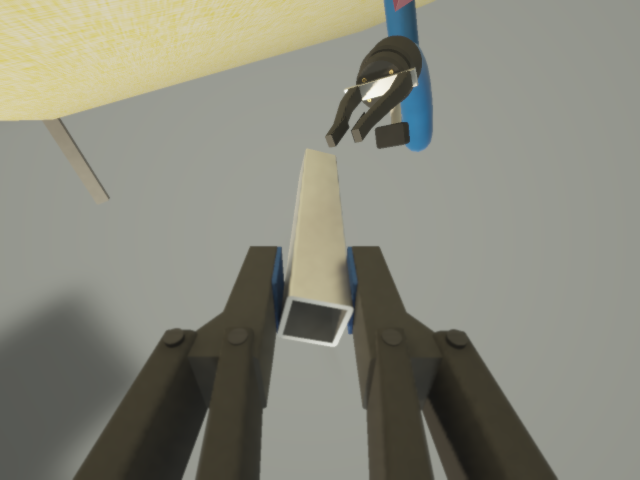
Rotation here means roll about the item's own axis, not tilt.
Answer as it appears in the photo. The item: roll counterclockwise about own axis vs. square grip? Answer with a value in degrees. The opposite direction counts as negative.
-14

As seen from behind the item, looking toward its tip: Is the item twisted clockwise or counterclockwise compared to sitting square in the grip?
clockwise

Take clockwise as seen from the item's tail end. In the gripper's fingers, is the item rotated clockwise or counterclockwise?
clockwise
